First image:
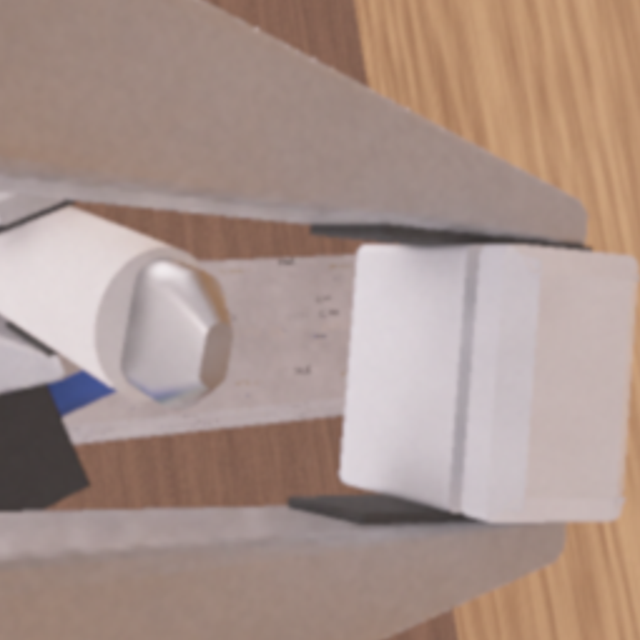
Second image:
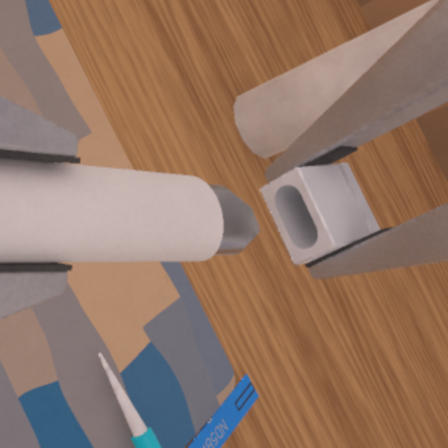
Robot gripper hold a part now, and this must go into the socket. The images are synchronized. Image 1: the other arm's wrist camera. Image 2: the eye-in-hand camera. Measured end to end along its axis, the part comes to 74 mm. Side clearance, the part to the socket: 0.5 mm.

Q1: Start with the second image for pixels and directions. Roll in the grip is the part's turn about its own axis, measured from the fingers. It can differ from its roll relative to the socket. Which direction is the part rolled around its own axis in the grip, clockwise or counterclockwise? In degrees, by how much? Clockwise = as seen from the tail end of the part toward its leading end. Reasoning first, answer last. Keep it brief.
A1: Across its leading end, its midline runs from (244, 206) to (256, 235)
Square in the fingers, that would run from (251, 204) to (249, 236)
So it's rolled about 31° counterclockwise
So: counterclockwise, 31°
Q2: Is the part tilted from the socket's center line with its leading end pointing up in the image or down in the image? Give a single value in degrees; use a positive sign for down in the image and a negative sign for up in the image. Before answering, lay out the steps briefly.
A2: Leading end at (250, 220)
50 mm back along its center line: (43, 211)
If it were straight, that would be at (57, 254)
The difference has a component of 45.5 px up in the image
At about 6.98 px/mm, that's 45.5 / 6.98 = 6.5 mm
Its tail end leans asin(6.5 / 50) = 7° that way, so its leading end points down in the image
So: 7
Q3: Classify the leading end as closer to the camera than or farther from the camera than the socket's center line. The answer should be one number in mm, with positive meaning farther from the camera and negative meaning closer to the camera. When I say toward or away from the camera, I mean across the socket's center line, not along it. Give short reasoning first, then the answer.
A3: The second image: leading end at (250, 220), socket at (295, 216)
The first image: leading end at (216, 355), socket at (410, 366)
Let g be the gap along the axis, d the offset away from the second image's camera, and s the offset downward in the second image
s ≈ -0.8 mm
In the second image it looks 8.2 mm out along the axis: 0.51 g + 0.86 d = 8.2
In the first image it looks 17.2 mm out along the axis: 0.47 g - 0.83 d - 0.29 s = 17.2
Solving: g = 25.9 mm, d = -5.8 mm
So: -5.8
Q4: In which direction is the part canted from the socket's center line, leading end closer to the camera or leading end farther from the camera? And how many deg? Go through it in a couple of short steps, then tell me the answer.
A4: If it were straight, the part would be seen about 33° from end-on
It's seen about 36° from end-on
Its tail end leans 36 - 33 = 3° farther from the camera, so its leading end points closer to the camera
So: closer, 3°
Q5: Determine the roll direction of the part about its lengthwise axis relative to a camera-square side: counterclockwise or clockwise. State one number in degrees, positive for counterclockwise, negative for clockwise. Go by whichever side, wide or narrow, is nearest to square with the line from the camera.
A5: 29
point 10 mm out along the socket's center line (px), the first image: (354, 359)
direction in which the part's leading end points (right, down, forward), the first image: [0.57, 0.13, -0.81]
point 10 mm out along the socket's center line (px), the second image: (270, 221)
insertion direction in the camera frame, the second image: [0.69, -0.05, 0.73]
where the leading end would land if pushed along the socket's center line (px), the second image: (319, 208)
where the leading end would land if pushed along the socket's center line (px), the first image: (342, 373)
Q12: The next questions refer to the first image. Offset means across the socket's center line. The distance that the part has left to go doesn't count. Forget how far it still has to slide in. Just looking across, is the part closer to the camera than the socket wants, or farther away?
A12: closer
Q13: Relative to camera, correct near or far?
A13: Far
